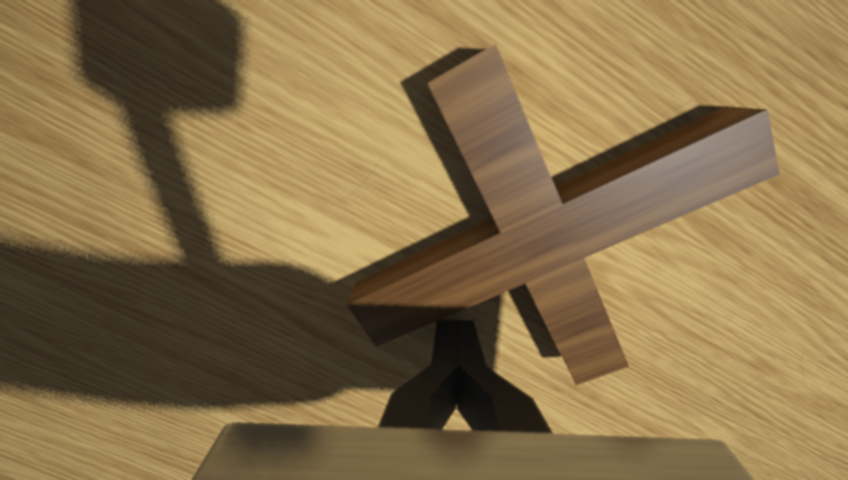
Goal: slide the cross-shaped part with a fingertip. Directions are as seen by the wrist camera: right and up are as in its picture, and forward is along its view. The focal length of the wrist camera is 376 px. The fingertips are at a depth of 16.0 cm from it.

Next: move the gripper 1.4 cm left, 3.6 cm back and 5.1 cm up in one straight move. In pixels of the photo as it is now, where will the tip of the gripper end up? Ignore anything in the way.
[421, 215]

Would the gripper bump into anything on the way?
Yes
